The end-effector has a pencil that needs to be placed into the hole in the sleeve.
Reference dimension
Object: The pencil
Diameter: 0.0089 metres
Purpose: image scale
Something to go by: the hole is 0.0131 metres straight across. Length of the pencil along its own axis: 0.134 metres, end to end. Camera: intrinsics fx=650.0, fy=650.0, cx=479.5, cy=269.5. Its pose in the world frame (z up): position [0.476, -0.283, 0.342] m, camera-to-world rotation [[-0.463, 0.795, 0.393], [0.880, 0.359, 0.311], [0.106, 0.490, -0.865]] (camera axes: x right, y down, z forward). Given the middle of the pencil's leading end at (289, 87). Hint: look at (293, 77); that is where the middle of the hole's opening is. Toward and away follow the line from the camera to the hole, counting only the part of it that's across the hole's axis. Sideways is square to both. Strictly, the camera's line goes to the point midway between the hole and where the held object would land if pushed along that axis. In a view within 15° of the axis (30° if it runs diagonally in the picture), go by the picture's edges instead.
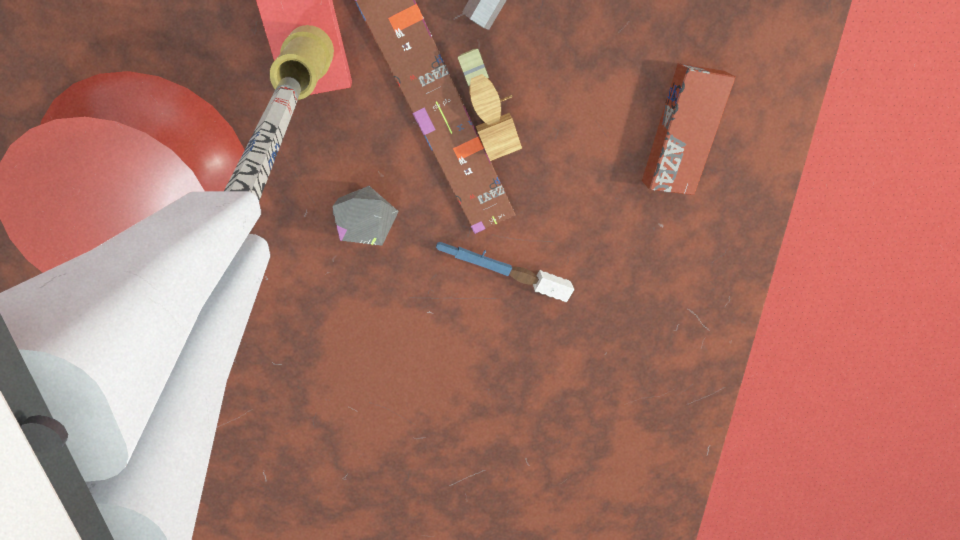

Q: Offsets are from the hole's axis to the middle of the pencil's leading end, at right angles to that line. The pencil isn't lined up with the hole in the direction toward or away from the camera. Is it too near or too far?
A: Too far
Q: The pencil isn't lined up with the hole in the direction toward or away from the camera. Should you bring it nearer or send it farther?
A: Nearer
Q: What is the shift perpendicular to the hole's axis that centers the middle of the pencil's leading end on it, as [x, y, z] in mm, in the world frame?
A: [-3.2, -0.4, 0.0]
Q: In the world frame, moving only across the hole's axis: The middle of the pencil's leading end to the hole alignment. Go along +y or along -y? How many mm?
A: -y, 0.4 mm
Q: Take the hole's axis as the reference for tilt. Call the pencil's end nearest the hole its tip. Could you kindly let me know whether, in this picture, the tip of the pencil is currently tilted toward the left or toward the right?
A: The tip is tilted toward the left.
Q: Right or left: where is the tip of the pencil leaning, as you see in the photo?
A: left
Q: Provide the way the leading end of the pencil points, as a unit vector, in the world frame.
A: [0.00, -0.03, -1.00]
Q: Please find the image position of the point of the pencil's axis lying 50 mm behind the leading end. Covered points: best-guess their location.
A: (272, 126)
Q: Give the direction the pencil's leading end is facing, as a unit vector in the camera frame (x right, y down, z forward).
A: [-0.14, -0.50, 0.86]
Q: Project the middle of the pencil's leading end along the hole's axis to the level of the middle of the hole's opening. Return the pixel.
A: (291, 84)
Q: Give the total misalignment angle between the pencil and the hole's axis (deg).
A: 2°
